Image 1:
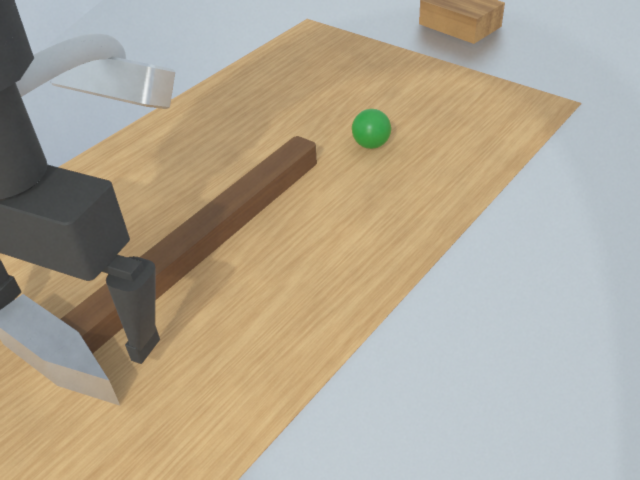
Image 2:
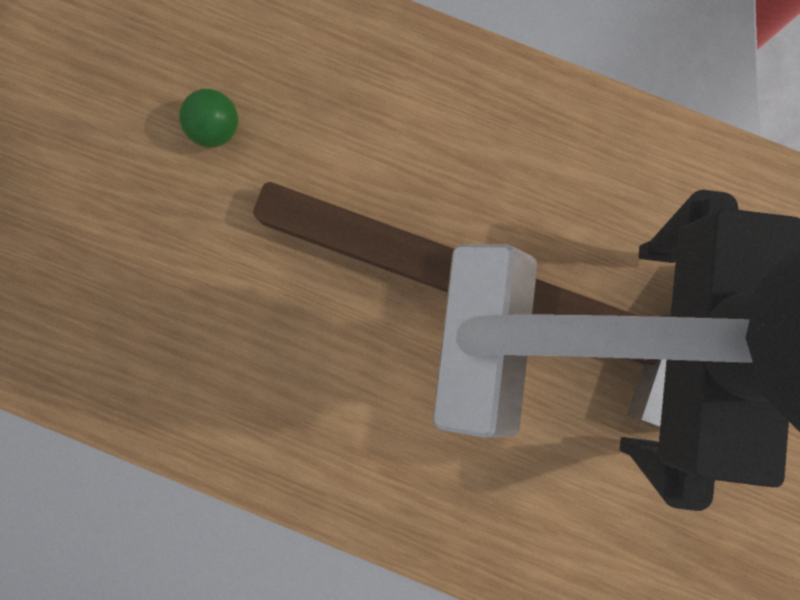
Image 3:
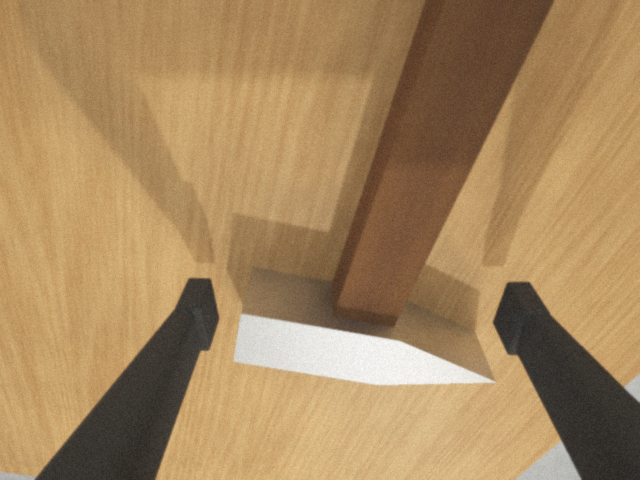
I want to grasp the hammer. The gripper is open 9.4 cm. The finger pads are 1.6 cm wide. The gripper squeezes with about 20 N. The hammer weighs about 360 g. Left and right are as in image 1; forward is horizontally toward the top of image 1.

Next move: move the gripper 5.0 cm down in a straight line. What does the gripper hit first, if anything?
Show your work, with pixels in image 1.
Path of the gripper's tip: (73, 324) to (96, 375)
Height above the table: 1.4 cm to -3.6 cm
After 1.5 cm, a finger hits the table at (147, 378).
Answer: The table
